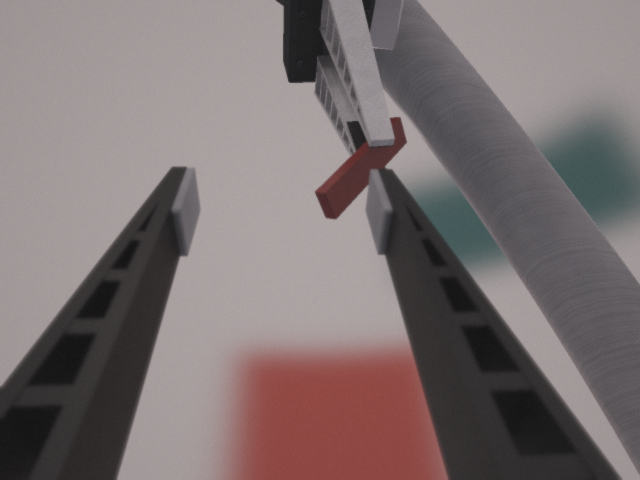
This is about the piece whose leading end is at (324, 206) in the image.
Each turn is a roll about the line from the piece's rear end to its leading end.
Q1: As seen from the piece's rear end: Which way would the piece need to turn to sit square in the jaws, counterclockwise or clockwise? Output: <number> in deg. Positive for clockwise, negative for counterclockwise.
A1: -31
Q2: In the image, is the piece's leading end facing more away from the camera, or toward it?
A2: toward
